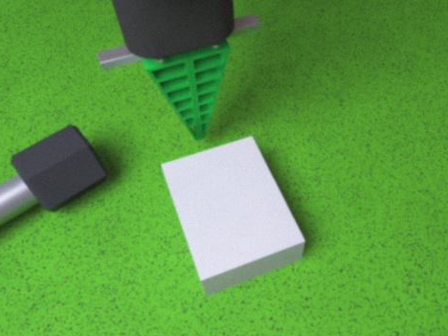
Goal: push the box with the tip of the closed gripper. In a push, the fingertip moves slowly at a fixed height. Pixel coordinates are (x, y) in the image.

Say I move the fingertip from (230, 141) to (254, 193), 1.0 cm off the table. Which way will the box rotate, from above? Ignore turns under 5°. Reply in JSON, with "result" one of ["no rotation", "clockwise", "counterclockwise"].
{"result": "clockwise"}
